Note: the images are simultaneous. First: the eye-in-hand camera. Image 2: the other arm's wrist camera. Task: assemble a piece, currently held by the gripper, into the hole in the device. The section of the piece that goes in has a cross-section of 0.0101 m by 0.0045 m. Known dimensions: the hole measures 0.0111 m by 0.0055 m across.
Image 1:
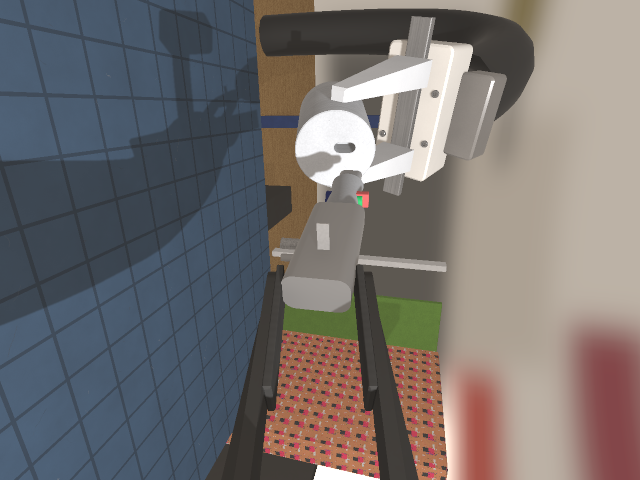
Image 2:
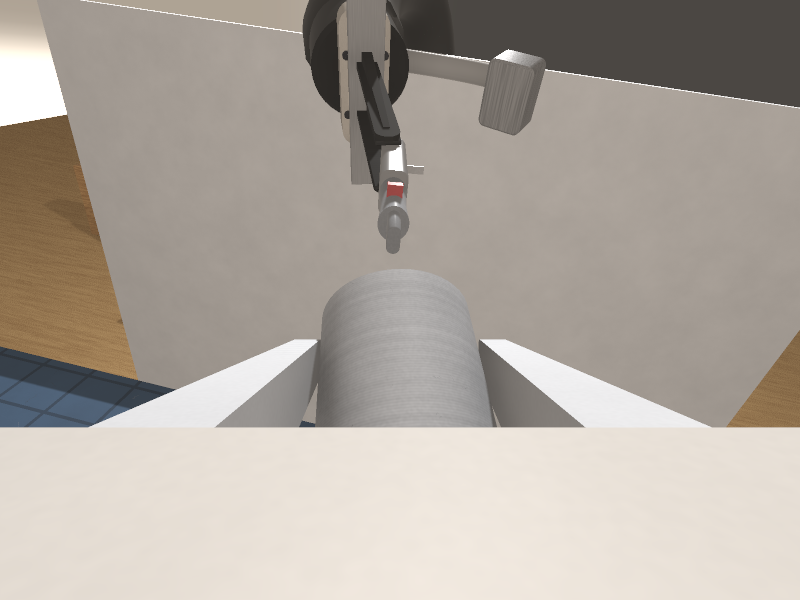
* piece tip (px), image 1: [351, 174]
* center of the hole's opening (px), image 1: [344, 147]
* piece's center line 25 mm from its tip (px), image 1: [343, 198]
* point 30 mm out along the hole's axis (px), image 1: [348, 174]
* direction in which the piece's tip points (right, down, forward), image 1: [0.19, -0.54, 0.82]
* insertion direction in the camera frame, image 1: [0.00, -0.60, 0.80]
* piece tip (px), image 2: [393, 241]
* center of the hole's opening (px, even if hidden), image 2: [402, 309]
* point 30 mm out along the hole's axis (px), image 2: [395, 241]
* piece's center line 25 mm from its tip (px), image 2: [393, 208]
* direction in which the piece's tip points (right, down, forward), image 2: [0.02, 0.59, -0.81]
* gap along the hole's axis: 29 mm
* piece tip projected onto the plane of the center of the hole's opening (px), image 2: [400, 306]
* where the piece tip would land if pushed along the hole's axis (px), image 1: [347, 149]
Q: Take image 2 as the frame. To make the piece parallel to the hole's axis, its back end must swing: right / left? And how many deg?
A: 2.3 deg left
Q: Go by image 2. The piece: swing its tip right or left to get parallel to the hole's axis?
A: right
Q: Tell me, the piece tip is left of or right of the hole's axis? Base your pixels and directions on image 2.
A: left
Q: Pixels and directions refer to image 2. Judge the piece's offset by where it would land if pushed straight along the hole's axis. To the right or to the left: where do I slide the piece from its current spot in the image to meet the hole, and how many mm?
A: To the right, 1 mm
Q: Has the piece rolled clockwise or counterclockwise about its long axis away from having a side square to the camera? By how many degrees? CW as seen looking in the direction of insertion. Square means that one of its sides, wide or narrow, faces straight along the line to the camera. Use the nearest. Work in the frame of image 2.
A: 5.6 deg counterclockwise
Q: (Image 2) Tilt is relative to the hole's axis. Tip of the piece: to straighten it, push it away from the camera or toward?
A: Away
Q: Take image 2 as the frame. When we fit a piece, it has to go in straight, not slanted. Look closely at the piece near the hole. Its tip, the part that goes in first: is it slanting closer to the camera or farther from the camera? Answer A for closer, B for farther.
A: A
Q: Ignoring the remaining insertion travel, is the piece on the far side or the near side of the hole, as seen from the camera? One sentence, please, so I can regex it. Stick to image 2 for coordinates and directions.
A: It is on the near side.
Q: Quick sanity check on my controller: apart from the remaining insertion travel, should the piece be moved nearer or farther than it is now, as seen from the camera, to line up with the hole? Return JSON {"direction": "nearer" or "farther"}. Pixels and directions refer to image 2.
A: {"direction": "farther"}
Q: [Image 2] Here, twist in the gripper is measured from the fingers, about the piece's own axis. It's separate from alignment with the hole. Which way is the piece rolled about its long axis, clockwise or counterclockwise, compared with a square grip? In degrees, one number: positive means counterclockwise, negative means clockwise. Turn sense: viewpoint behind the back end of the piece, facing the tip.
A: +2.3
